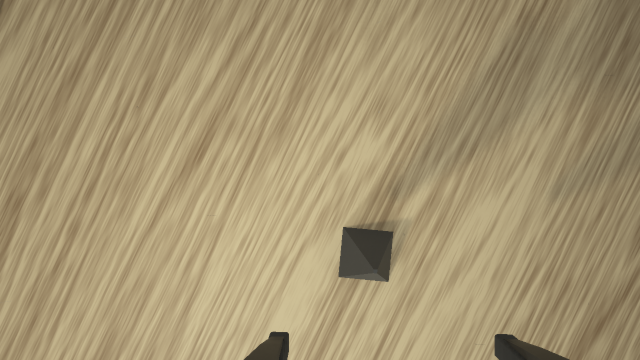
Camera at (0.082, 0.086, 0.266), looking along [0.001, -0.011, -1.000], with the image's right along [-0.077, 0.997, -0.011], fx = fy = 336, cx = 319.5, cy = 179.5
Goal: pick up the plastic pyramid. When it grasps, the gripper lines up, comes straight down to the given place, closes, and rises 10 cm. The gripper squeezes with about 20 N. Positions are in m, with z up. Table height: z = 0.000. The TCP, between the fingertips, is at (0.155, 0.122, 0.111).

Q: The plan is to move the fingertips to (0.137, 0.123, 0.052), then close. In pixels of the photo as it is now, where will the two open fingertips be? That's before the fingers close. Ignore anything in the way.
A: (302, 269) and (450, 270)

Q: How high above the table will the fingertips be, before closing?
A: 0.052 m

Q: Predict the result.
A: The fingers miss it, and close on air.

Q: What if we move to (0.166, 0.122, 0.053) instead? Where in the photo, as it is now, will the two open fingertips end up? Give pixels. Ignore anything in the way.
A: (297, 315) and (445, 316)

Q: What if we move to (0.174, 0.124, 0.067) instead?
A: (297, 338) and (456, 340)

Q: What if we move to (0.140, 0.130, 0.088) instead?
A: (310, 294) and (488, 295)

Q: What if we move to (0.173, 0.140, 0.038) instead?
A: (324, 319) and (463, 321)

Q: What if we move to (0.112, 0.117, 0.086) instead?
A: (289, 239) and (465, 240)

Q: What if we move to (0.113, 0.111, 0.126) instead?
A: (266, 257) and (492, 259)

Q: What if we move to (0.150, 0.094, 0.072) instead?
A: (248, 298) and (411, 299)
